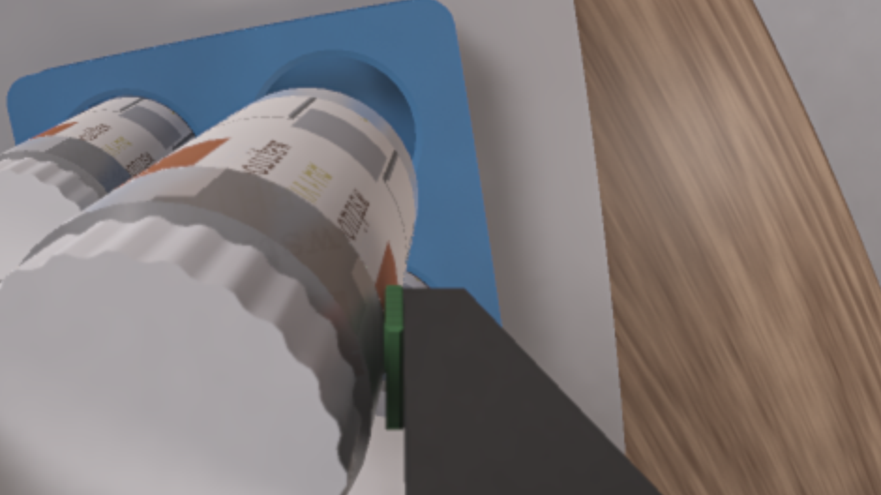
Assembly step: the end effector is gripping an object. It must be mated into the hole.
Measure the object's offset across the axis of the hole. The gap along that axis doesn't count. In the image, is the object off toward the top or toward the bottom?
Top
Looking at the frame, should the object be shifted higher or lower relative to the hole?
Lower
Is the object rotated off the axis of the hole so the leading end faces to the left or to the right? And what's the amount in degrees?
Right, 4°
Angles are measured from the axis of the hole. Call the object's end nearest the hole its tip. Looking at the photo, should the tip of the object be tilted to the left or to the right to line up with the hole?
To the left.
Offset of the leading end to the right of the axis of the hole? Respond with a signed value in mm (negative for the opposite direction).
0
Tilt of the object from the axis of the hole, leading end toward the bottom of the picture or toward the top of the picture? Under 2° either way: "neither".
neither
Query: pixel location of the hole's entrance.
x=334, y=137
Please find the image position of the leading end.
x=310, y=194
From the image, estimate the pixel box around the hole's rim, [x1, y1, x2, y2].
[253, 56, 415, 216]
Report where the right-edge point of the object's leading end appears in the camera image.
x=408, y=196
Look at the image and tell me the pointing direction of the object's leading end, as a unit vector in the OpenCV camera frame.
[0.08, -0.20, 0.98]
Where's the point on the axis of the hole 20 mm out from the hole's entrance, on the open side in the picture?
x=329, y=151
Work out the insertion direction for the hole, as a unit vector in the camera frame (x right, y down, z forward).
[0.00, -0.21, 0.98]
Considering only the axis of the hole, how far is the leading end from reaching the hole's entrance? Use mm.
Can't tell exactly from nearly end-on: probably 57 to 85 mm. A look from the side would help.
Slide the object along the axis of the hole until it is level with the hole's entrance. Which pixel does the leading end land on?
x=334, y=130
